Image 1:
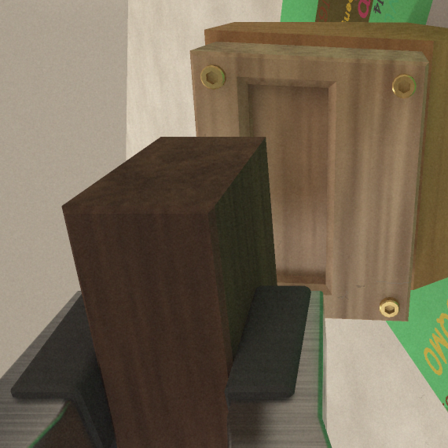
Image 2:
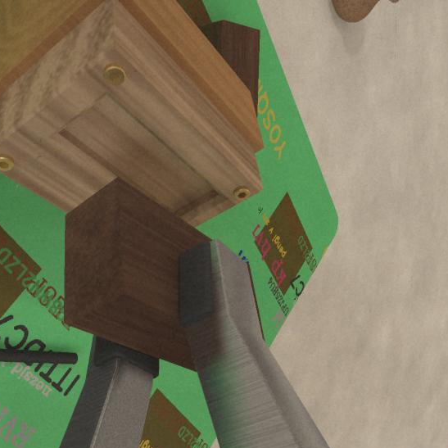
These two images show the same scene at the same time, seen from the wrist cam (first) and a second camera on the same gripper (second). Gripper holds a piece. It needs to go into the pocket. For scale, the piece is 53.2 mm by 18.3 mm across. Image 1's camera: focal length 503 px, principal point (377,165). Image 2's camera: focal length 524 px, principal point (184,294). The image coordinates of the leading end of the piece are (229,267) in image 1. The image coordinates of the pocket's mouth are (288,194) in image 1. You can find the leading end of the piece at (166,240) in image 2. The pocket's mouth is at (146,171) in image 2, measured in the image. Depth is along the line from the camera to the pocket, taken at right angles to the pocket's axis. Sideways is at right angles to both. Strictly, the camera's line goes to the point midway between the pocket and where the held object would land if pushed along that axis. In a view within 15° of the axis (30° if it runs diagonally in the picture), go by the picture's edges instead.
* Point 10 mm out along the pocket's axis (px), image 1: (281,211)
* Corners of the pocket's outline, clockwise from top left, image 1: (245,85), (327,89), (324,288), (253,285)
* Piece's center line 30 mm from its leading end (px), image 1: (168,383)
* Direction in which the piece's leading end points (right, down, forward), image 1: [0.00, -0.34, 0.94]
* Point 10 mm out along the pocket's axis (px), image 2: (149,196)
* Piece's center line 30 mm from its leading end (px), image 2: (177,341)
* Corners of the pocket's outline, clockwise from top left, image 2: (57,138), (106,100), (220,198), (176,224)
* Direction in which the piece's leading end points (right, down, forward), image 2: [-0.11, -0.86, 0.50]
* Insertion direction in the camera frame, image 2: [-0.11, -0.86, 0.50]
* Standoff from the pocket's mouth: 31 mm
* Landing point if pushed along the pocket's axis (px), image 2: (157,156)
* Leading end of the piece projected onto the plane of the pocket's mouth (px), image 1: (263,202)
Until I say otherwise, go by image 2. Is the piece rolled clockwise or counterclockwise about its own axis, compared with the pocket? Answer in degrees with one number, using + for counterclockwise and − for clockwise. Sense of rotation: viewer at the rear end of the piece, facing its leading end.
2.7
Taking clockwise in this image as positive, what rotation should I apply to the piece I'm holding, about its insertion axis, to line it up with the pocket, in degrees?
+2.7°
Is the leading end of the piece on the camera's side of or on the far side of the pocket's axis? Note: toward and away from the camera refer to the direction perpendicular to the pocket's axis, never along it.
Camera's side
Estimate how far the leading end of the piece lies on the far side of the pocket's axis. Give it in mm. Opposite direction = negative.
-6
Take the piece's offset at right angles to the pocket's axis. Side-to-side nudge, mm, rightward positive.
-4 mm
